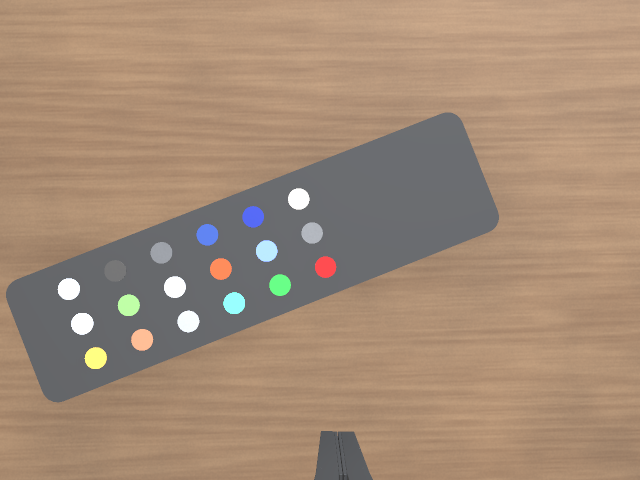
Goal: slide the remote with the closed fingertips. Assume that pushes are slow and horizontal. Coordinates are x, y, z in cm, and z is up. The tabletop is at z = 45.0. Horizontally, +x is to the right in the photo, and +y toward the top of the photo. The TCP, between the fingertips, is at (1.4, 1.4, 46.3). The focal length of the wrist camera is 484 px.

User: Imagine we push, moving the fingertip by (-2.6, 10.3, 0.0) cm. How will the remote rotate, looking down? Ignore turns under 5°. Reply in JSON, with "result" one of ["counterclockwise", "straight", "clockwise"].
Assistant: {"result": "counterclockwise"}

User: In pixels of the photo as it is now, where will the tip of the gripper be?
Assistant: (259, 144)

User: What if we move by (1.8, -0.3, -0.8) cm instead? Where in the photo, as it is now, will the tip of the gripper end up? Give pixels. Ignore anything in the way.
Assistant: (386, 450)
